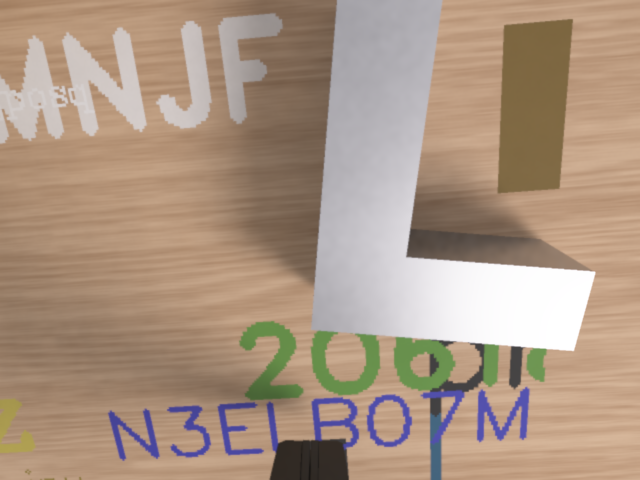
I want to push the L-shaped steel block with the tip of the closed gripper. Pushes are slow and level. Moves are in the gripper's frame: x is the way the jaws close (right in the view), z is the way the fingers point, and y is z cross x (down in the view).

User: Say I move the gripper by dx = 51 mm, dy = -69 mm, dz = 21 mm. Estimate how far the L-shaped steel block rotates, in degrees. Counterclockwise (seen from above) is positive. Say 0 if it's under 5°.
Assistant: 34
